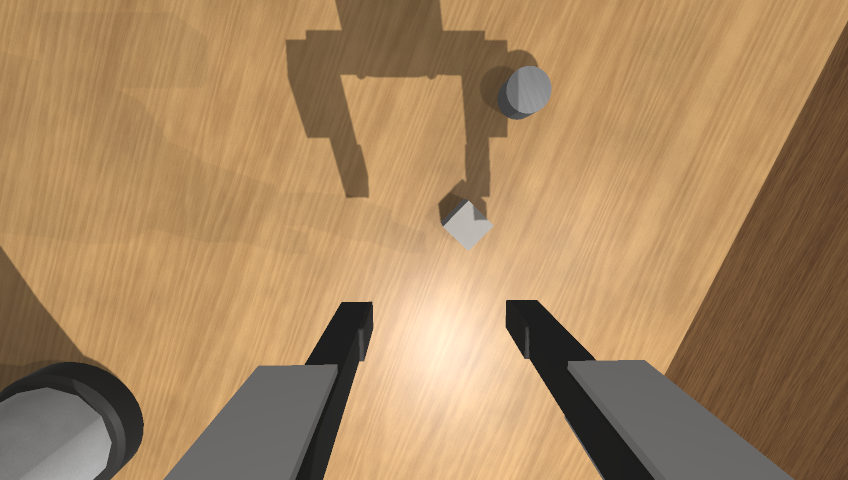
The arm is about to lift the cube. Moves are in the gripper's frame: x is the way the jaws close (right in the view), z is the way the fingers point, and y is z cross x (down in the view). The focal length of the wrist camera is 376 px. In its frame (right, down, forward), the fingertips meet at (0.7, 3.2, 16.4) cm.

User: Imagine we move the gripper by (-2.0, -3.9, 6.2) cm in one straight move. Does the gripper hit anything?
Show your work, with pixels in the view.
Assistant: Path of the gripper's tip: (439, 314) to (397, 211)
Height above the table: 9.1 cm to 2.9 cm
Nothing is in the way.
Answer: No.
